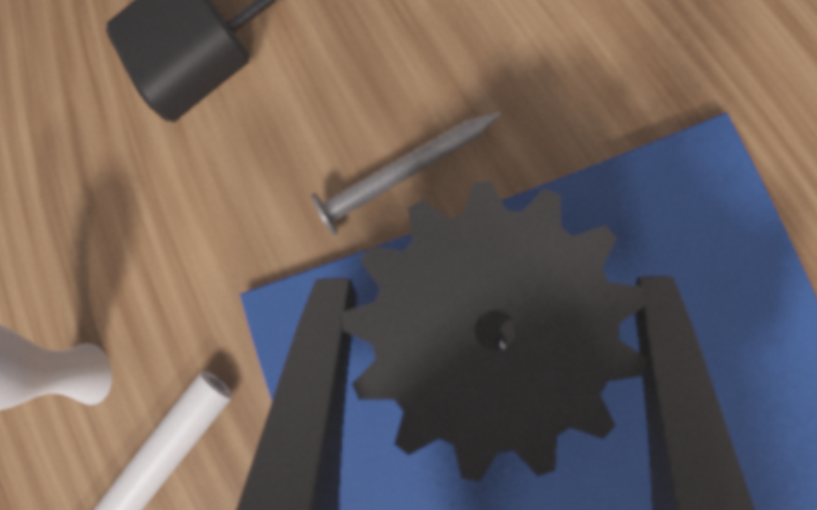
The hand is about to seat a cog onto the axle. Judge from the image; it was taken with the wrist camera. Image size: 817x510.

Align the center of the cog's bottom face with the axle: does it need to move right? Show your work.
Bottom at [496, 332], axle at [514, 334]
Gap along the axis ≈ 1.5 mm
Pushed straight on, it lands at [496, 332]
Its miss has a component of 18.7 px left
Scale that way ≈ 5.57 px/mm
Offset = 18.7 / 5.57 = 3.4 mm
Answer: Yes
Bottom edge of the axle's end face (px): [515, 349]
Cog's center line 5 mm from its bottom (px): [495, 331]
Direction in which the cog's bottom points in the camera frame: [0.01, 0.36, 0.93]
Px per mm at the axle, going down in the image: 5.5
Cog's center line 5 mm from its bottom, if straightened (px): [495, 331]
